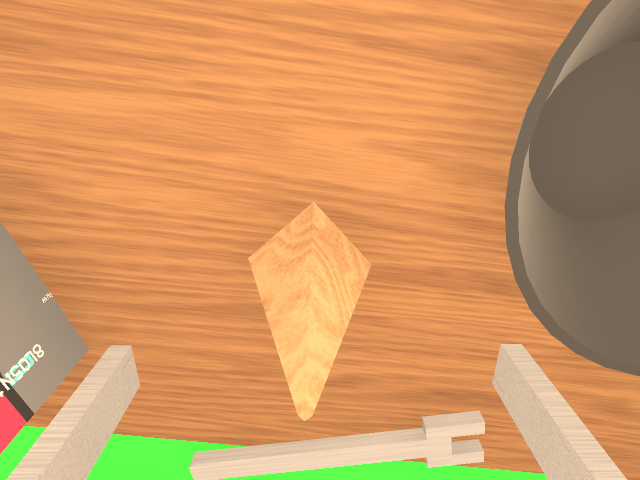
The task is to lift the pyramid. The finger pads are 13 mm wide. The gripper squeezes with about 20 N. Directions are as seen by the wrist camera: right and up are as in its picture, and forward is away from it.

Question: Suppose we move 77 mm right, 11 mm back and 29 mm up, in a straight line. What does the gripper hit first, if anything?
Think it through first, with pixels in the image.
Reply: Path of the gripper's tip: (316, 361) to (631, 256)
Height above the table: 74 mm to 74 mm
Nothing is in the way.
Answer: Nothing
